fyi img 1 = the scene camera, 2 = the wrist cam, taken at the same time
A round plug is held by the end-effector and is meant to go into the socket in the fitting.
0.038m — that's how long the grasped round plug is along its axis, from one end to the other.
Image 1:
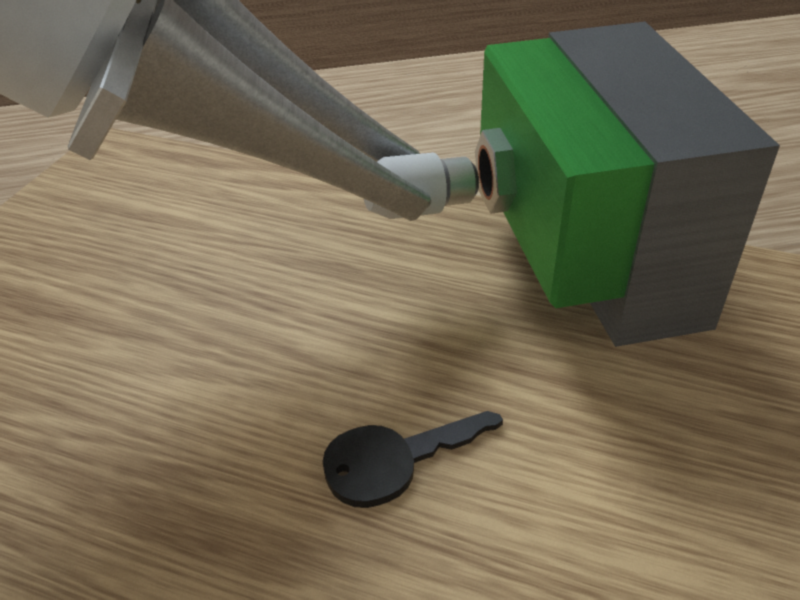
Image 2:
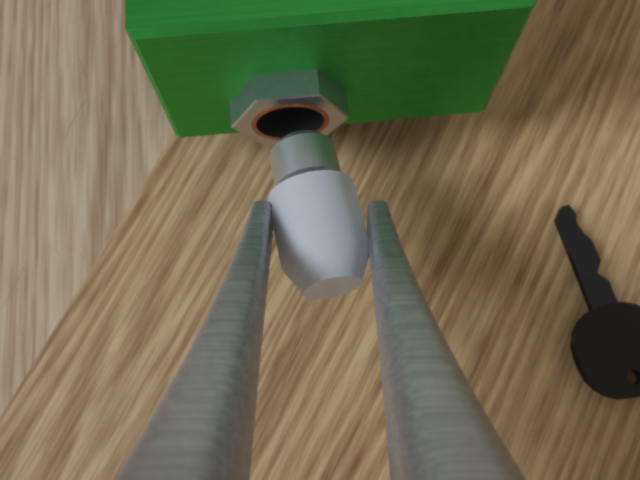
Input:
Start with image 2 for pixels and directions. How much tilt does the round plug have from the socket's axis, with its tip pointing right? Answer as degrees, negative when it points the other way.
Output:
-6
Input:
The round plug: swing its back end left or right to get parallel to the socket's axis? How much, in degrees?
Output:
Left, 6°
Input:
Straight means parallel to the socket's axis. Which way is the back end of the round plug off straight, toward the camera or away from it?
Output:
Toward the camera, by 6°.
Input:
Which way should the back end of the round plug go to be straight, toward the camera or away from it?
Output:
Away from the camera, by 6°.
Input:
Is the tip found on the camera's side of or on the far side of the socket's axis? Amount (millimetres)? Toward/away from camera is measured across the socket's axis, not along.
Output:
Far side, 1 mm
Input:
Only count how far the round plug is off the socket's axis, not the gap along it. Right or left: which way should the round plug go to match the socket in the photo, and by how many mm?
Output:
Left, 2 mm
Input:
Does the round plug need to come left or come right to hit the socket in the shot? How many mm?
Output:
Left, 2 mm
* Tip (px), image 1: (472,179)
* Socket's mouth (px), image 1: (485,172)
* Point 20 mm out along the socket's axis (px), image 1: (430,180)
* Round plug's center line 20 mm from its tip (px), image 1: (418,185)
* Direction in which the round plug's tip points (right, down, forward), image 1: [0.95, -0.14, 0.29]
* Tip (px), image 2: (299,143)
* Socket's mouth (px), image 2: (290,123)
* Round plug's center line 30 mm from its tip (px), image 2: (324,253)
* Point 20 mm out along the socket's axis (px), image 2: (297,199)
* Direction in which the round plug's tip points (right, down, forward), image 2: [-0.20, -0.90, 0.39]
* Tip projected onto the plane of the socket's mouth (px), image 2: (298,123)
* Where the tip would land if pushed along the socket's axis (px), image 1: (487,177)
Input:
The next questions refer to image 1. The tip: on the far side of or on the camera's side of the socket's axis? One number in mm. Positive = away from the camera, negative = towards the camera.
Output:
-1
